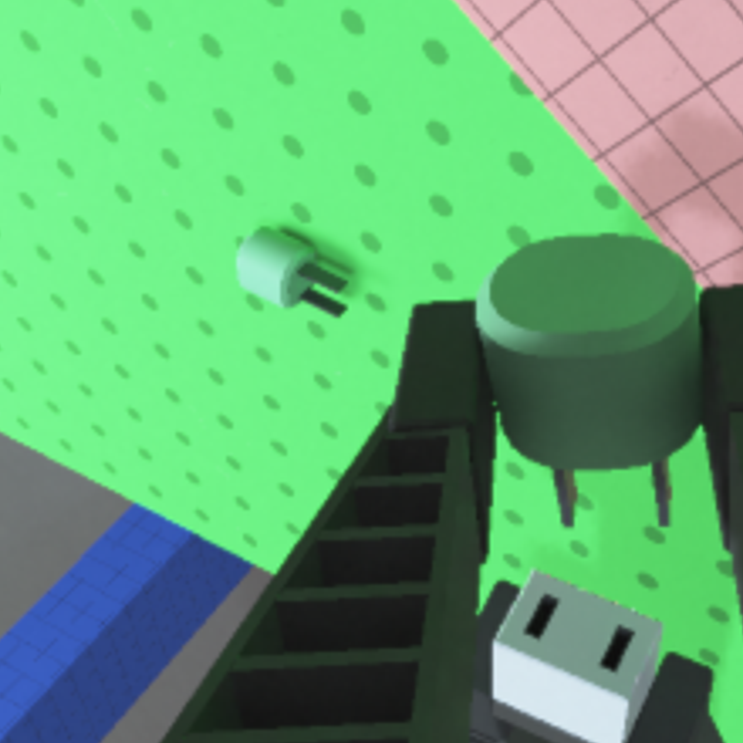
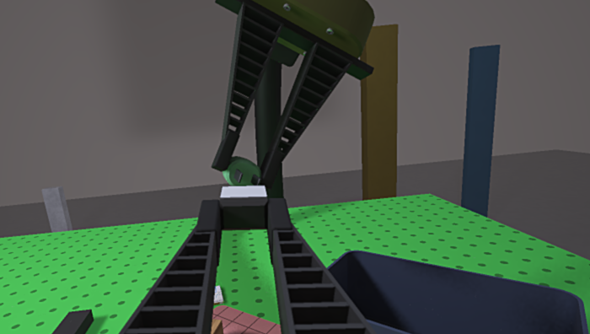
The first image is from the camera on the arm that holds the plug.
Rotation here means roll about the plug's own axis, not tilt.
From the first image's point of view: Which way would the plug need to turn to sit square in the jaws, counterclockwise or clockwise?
Counterclockwise
